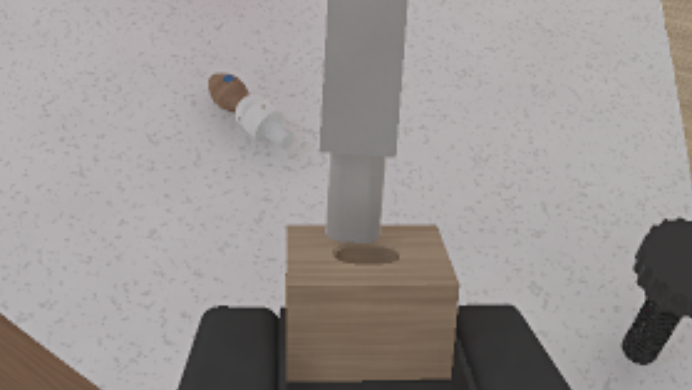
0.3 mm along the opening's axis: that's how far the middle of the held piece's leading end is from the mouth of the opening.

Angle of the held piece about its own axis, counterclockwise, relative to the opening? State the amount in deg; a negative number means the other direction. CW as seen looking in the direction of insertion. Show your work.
Across its leading end, its midline runs from [325, 234] to [379, 238]
Matched to the opening, that would run from [325, 235] to [379, 236]
So it's rolled about 7° clockwise
Final answer: -7
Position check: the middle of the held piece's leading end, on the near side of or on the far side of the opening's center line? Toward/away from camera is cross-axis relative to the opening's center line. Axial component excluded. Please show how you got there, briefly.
Leading end at [352, 236], opening at [367, 253]
Gap along the axis ≈ 0.3 mm
Pushed straight in, it lands at [352, 238]
Its miss has a component of 14.7 px to the far side
Scale that way ≈ 3.45 px/mm
Offset = 14.7 / 3.45 = 4.3 mm
Final answer: Far side
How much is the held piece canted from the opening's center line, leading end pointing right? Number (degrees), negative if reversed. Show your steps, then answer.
Leading end at [352, 236]
20 mm back along its center line: [363, 80]
If it were straight, that would be at [357, 80]
The difference has a component of 5.5 px right
At about 8.49 px/mm, that's 5.5 / 8.49 = 0.6 mm
Its rear end leans asin(0.6 / 20) = 2° that way, so its leading end points left
Final answer: -2
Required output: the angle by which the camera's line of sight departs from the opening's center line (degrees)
64°
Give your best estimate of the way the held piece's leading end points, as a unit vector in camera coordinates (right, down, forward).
[-0.05, 0.97, 0.22]
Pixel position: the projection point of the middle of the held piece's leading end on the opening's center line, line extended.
[367, 251]
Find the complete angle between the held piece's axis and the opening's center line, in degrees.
2°
